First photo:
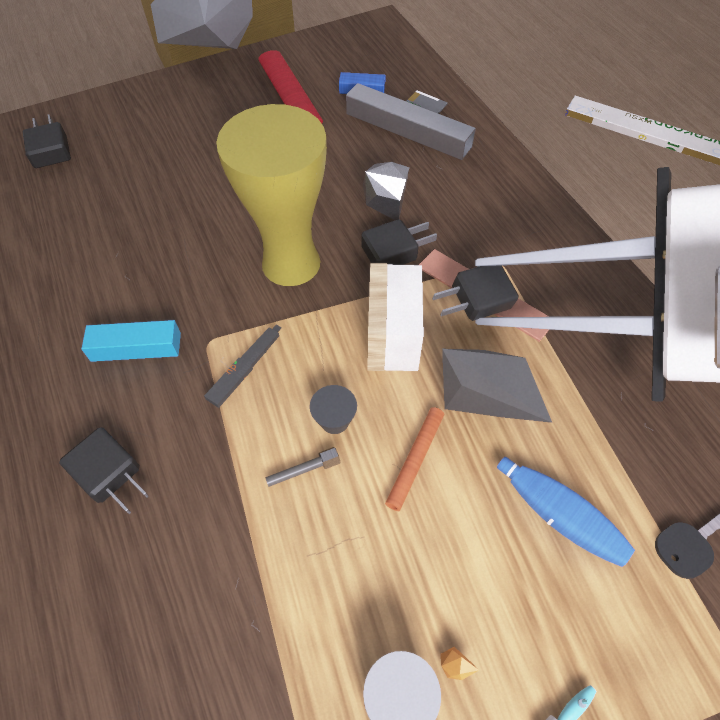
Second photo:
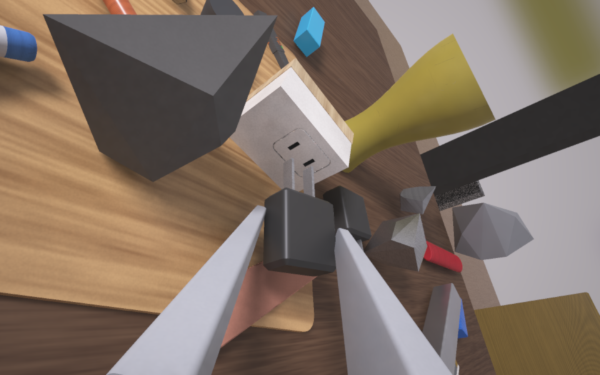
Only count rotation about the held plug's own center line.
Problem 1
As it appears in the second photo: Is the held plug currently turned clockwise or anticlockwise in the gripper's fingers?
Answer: Clockwise

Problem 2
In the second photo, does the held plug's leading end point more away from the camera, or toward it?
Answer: Away
